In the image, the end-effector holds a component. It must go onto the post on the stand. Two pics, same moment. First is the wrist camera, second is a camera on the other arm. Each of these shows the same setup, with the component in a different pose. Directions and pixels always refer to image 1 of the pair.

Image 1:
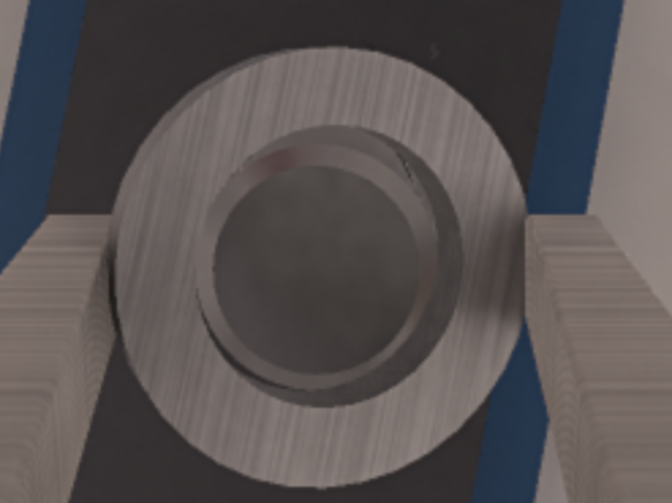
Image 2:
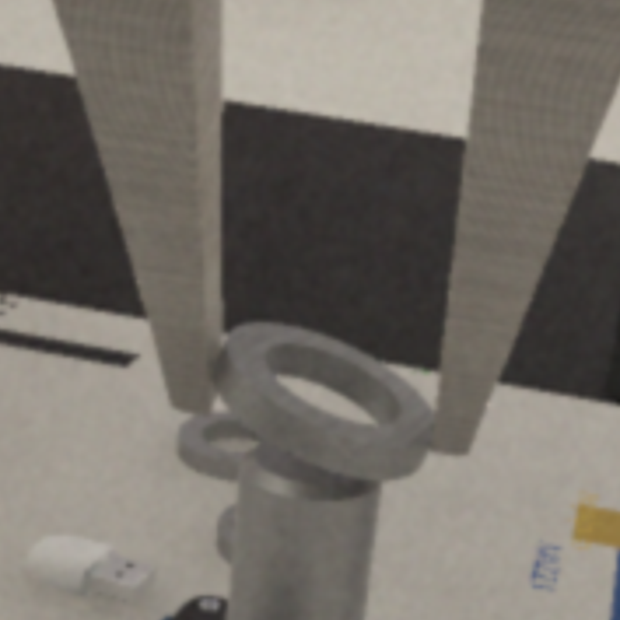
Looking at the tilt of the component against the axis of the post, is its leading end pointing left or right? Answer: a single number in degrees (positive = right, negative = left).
-18

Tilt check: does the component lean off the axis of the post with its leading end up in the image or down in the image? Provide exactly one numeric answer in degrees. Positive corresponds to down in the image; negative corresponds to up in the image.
0

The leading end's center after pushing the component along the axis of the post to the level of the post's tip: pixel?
[314, 244]

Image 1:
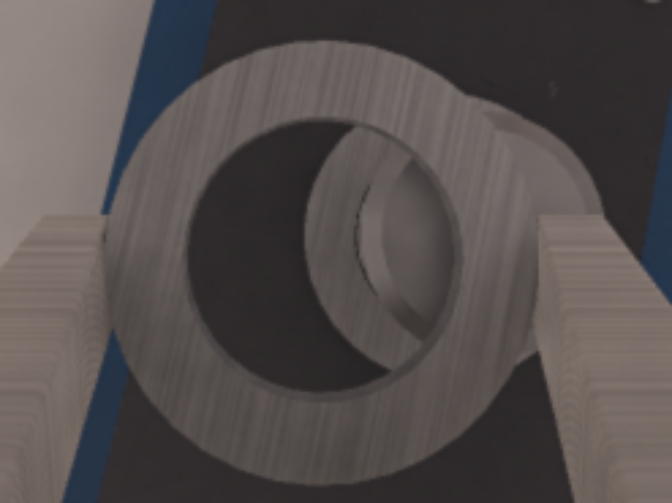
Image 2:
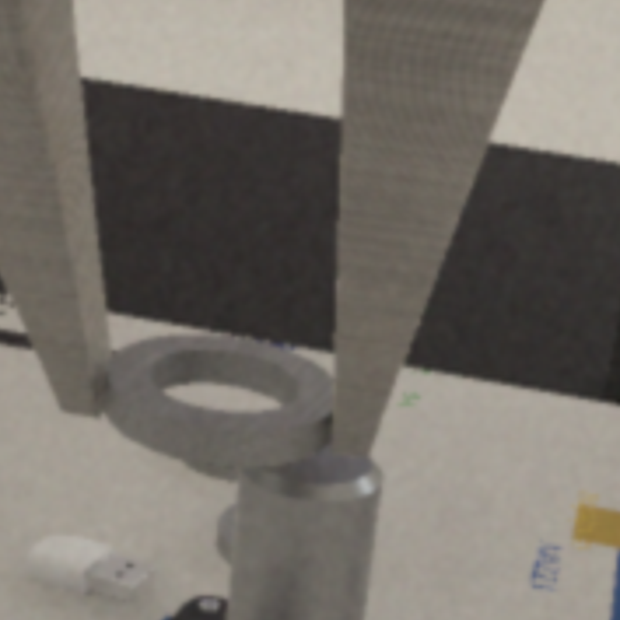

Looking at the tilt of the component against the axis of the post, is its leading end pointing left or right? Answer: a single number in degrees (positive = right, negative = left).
-3

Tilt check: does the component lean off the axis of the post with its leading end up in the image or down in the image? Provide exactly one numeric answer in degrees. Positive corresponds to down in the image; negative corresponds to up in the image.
-2

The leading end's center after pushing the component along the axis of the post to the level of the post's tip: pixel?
[322, 253]

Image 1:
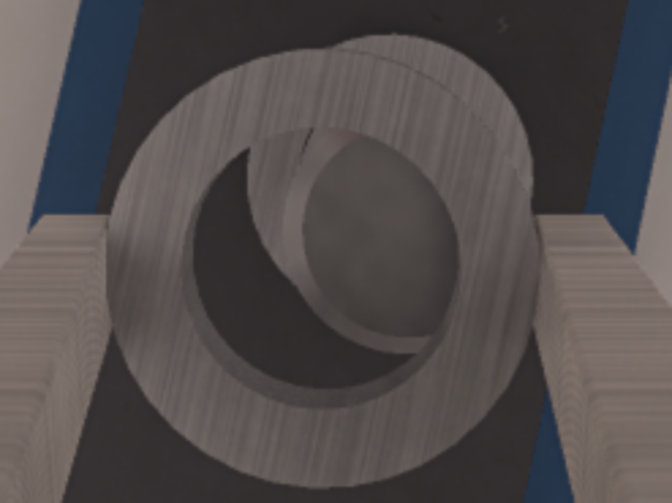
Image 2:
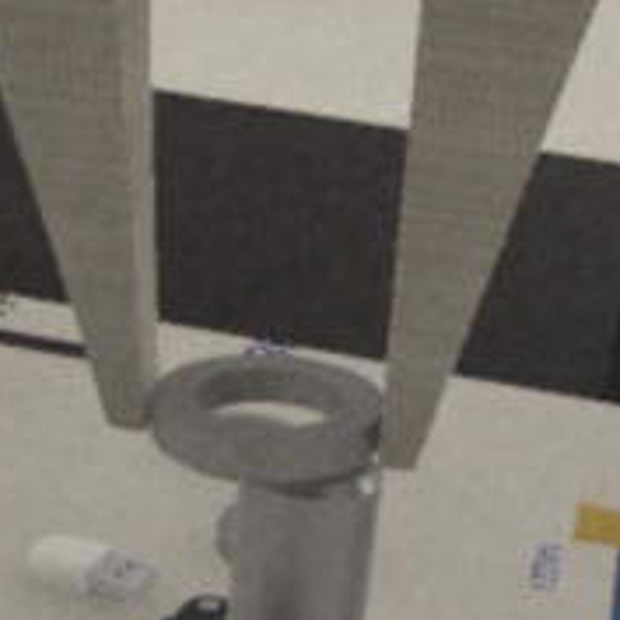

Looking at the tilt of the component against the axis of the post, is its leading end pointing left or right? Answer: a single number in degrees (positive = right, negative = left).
3

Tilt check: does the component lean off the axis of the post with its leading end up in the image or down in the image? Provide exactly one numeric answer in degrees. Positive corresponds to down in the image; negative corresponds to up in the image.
-1

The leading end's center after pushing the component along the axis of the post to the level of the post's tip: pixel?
[325, 248]

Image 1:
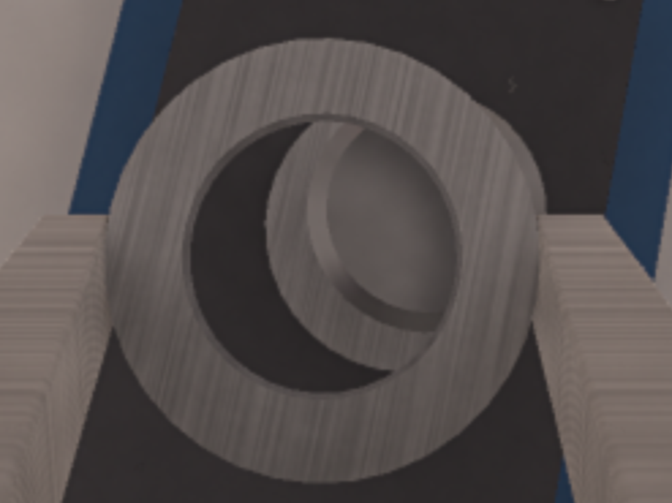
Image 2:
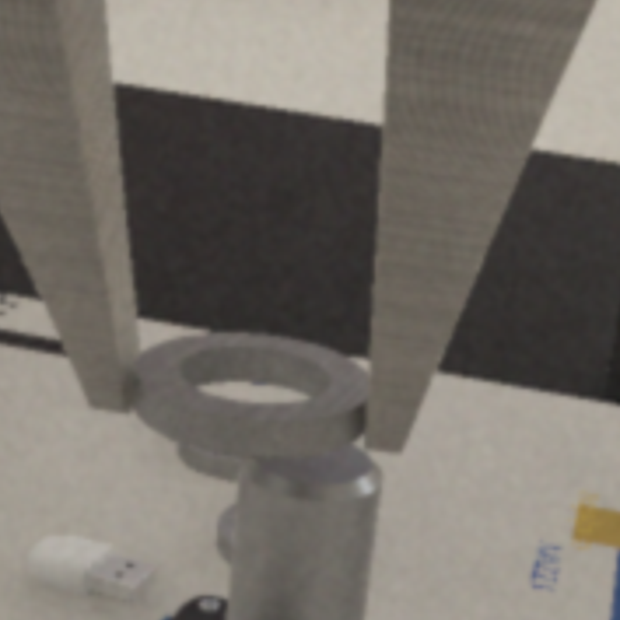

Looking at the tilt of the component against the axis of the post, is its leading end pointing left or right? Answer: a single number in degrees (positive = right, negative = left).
0

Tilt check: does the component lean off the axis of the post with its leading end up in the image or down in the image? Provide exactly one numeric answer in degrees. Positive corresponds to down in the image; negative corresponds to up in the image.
0

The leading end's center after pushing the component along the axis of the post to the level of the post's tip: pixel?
[324, 255]

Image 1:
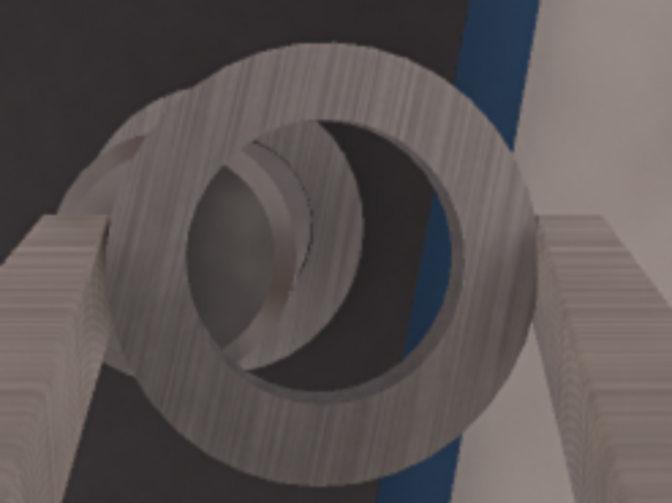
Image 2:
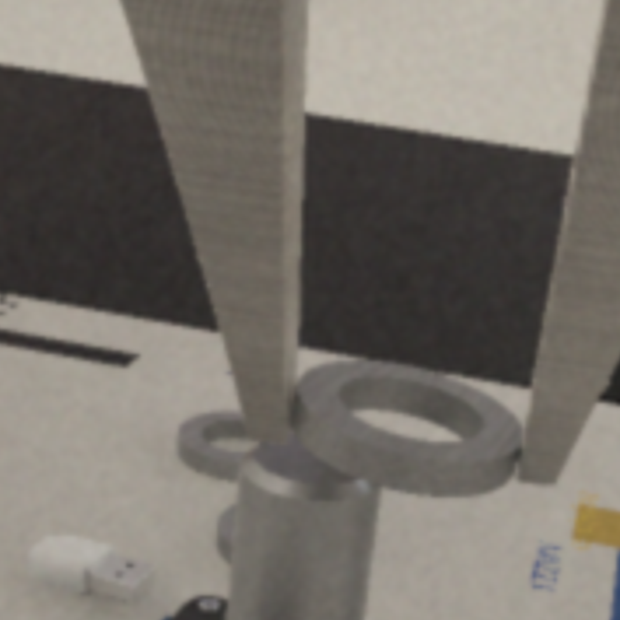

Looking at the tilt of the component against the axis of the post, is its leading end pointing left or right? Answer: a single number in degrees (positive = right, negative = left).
-6

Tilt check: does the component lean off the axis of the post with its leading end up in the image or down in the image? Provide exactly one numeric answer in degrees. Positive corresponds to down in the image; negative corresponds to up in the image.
0

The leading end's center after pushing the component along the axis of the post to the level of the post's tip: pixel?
[321, 250]

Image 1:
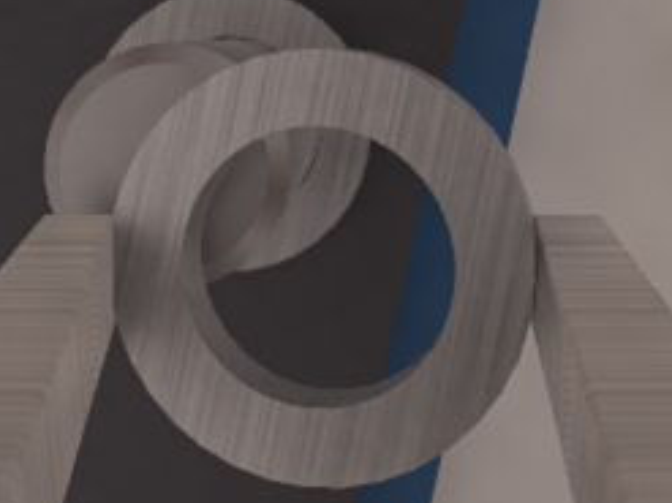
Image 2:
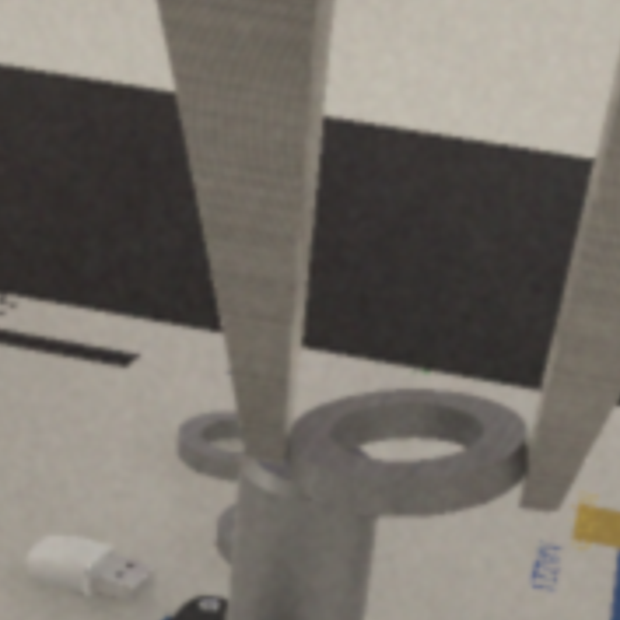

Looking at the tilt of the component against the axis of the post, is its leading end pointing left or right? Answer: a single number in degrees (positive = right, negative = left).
9

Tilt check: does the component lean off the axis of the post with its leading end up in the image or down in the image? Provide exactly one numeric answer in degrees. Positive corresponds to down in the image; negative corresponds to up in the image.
0

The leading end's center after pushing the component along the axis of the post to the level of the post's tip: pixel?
[331, 247]
